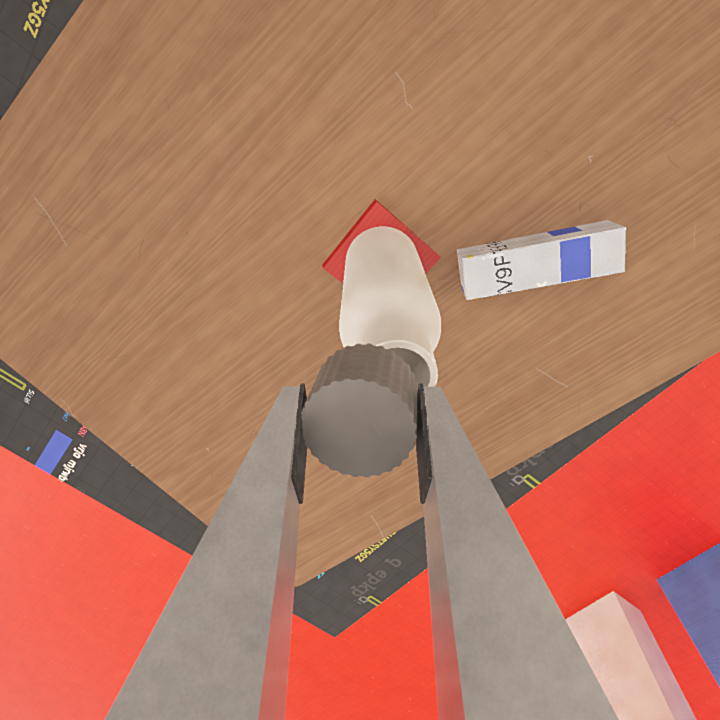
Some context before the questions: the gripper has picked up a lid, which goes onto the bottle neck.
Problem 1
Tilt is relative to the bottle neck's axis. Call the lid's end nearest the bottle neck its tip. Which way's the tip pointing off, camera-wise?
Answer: Away from the camera.
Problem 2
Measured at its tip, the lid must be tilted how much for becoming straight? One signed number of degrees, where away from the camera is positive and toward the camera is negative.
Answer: -4°
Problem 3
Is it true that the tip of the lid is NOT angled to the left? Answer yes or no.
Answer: yes
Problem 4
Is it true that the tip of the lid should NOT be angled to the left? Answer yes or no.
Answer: no
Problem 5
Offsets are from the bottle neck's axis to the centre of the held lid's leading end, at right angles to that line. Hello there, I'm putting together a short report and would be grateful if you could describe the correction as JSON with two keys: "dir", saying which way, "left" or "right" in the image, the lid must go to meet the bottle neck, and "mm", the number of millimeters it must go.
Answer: {"dir": "right", "mm": 9}
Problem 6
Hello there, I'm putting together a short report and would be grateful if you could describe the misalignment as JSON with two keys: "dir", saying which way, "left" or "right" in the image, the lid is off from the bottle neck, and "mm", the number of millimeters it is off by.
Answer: {"dir": "left", "mm": 9}
